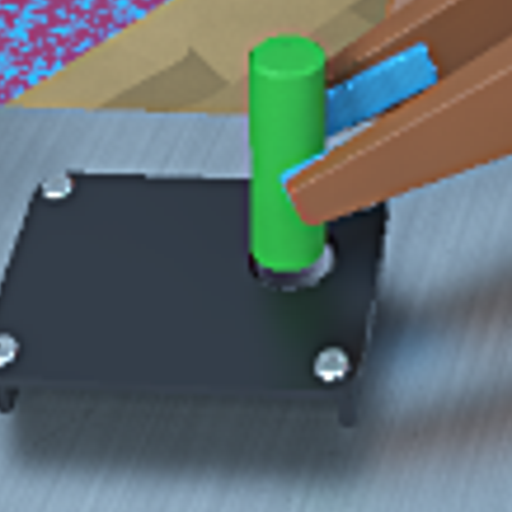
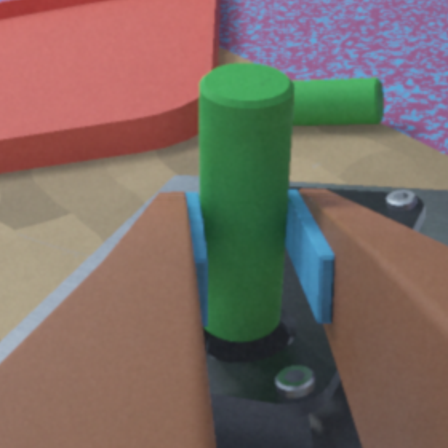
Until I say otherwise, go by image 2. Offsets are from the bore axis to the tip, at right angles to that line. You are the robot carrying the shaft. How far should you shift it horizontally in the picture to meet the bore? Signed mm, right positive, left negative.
+0.9 mm

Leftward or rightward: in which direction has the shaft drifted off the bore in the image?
Leftward

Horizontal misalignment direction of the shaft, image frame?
left

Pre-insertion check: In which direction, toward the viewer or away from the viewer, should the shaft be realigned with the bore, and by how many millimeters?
Toward the viewer, 1.1 mm

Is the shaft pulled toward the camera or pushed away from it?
pushed

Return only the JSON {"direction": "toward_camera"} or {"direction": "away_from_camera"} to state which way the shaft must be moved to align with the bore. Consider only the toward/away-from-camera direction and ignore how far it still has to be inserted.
{"direction": "toward_camera"}

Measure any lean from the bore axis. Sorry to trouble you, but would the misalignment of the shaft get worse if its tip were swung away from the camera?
Yes

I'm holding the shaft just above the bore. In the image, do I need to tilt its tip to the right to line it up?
Yes

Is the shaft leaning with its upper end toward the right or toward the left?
Its upper end is leaning toward the right.
